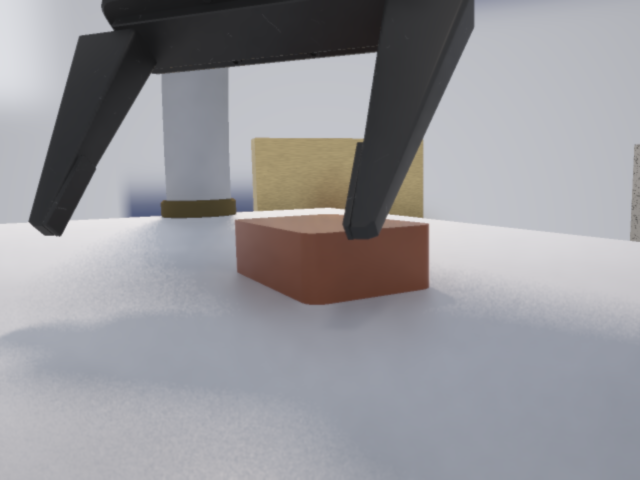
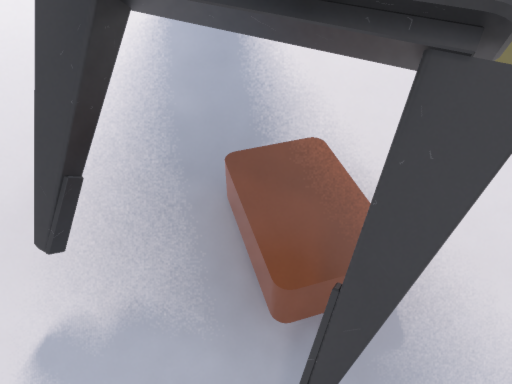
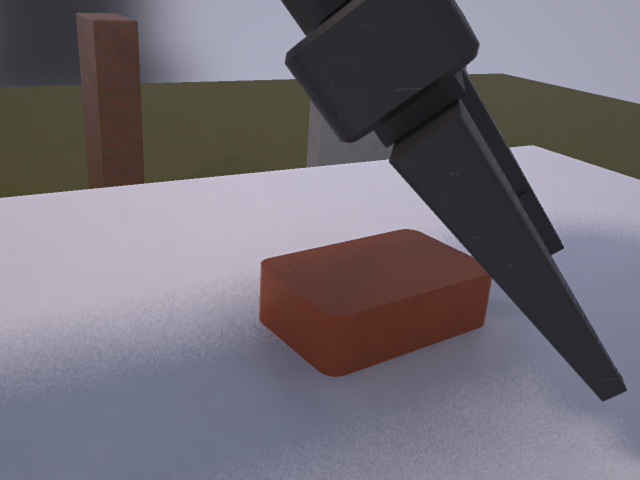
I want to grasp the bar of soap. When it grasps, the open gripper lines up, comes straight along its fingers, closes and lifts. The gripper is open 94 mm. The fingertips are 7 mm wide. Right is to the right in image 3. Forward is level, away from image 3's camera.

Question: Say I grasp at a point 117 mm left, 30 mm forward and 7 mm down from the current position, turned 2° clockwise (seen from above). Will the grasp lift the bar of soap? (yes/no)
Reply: no
